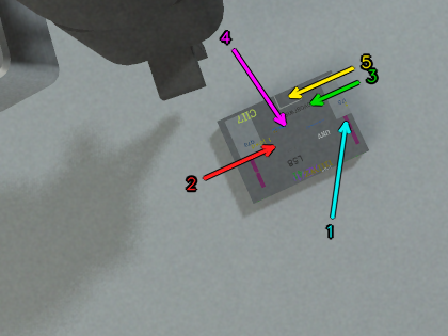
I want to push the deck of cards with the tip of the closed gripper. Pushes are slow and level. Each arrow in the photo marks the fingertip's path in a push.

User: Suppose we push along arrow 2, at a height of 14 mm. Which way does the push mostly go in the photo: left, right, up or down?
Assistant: right

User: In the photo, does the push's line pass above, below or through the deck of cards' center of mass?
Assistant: Through it

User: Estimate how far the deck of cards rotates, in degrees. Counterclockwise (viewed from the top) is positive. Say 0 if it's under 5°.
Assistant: 0
